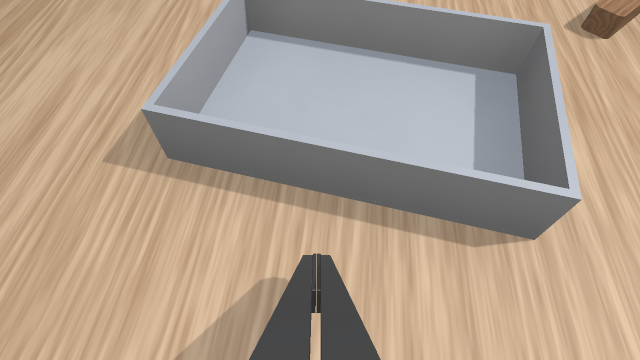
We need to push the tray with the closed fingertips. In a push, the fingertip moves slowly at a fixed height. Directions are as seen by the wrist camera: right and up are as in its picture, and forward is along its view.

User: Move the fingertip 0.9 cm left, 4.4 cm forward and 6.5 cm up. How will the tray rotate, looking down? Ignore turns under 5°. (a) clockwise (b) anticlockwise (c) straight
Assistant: a
